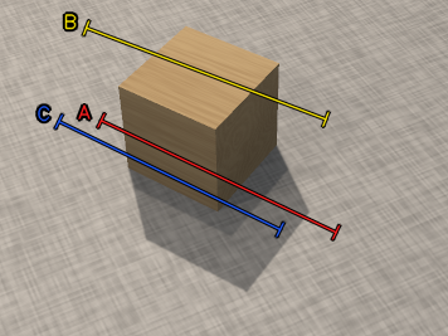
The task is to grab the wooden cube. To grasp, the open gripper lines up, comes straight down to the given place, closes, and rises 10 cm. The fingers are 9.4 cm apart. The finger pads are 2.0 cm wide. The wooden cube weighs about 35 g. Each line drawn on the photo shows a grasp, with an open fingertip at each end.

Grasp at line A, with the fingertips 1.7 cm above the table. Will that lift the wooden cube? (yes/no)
yes
